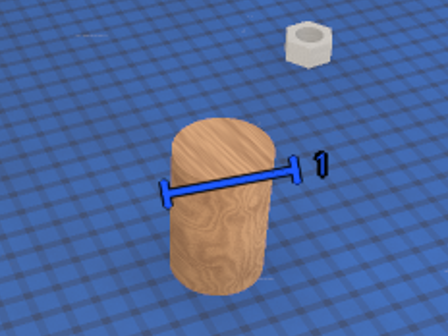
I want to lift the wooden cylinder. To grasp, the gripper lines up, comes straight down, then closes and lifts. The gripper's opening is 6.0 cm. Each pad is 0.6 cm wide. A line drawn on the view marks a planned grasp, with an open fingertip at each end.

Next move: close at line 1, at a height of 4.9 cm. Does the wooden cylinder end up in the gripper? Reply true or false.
true
